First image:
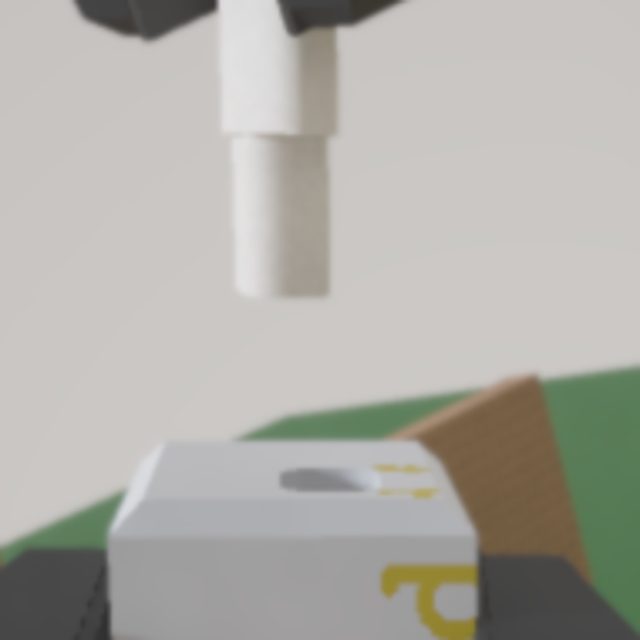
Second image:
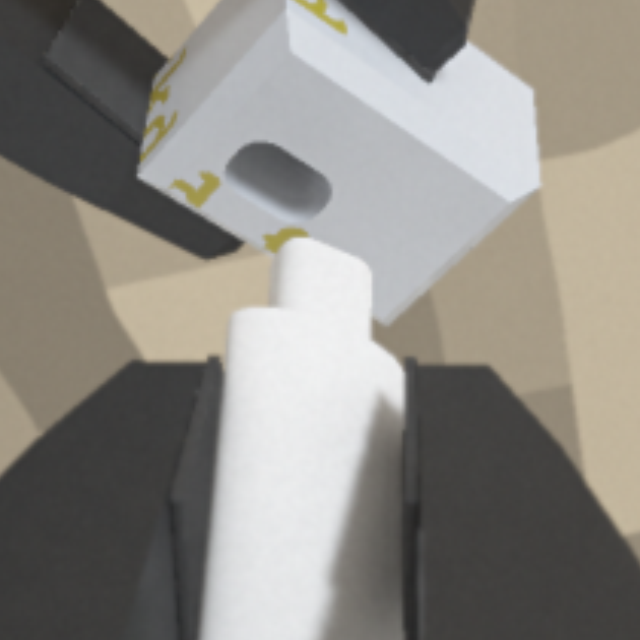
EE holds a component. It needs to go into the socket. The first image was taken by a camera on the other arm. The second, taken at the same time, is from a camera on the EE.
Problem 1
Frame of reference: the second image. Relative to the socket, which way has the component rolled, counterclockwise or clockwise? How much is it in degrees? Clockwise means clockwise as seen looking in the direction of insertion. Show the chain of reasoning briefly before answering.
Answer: Across its tip, its midline runs from [276, 250] to [365, 287]
Matched to the socket, that would run from [281, 244] to [360, 292]
So it's rolled about 11° counterclockwise
=> 11° counterclockwise
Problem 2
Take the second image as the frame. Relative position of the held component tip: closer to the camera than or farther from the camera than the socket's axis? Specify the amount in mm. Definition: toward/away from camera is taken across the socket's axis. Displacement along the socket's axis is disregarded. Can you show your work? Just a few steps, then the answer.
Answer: The second image: tip at [321, 269], socket at [278, 183]
The first image: tip at [282, 293], socket at [329, 479]
Let g be the gap along the axis, d the offset away from the second image's camera, and s the offset to the right in the second image
s ≈ 3.9 mm
In the second image it looks 6.4 mm out along the axis: 0.62 g + 0.78 d - 0.02 s = 6.4
In the first image it looks 11.6 mm out along the axis: 0.99 g + 0.1 d + 0.14 s = 11.6
Solving: g = 11.2 mm, d = -0.6 mm
=> 0.6 mm closer
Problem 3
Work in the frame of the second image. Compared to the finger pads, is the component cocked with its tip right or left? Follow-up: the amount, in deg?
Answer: 0°
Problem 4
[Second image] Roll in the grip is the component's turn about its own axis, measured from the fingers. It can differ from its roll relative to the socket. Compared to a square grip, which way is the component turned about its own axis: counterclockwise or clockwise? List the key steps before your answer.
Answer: Across its tip, its midline runs from [276, 250] to [365, 287]
Square in the fingers, that would run from [271, 268] to [371, 270]
So it's rolled about 28° clockwise
=> clockwise
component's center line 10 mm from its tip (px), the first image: [279, 127]
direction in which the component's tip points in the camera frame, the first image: [-0.02, 0.96, 0.28]
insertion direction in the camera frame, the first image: [-0.02, 0.96, 0.28]
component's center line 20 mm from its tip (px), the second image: [313, 451]
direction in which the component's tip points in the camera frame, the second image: [-0.05, -0.77, 0.63]
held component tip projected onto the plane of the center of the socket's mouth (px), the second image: [325, 181]
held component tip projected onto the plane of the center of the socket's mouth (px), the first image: [286, 472]
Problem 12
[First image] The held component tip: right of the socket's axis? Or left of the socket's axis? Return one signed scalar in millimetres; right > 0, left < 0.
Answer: -2.7
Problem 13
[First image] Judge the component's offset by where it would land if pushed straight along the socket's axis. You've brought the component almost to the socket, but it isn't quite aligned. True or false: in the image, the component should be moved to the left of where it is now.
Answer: False
